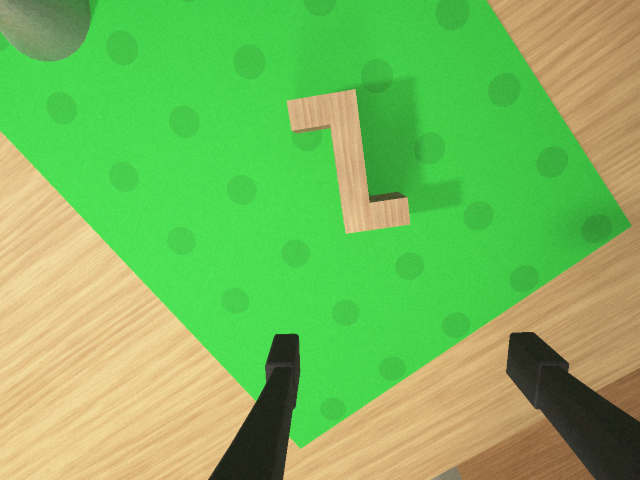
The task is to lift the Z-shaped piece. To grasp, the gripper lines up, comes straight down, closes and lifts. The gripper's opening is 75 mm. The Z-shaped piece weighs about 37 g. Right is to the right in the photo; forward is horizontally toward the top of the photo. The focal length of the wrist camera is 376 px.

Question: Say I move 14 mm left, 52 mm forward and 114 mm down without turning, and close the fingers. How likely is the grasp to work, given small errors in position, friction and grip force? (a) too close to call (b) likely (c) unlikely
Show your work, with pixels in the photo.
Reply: Open fingertips: (290, 185) and (410, 183)
Their height above the table: 8 mm
Way in: clear.
The fingers overlap it by 23 mm from their tips.
Width at the pads: 16 mm
Once gripped, the pads press on it head-on.
Weight: about 37 g
Center of mass: (349, 163), 16 mm horizontally from the middle of where it's gripped
The pads can hold that.
Answer: b
